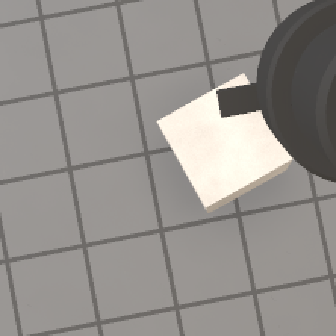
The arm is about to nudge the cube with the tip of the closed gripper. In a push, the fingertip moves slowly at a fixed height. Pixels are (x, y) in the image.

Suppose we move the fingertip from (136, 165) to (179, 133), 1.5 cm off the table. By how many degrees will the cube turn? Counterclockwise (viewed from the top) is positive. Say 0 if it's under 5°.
-17
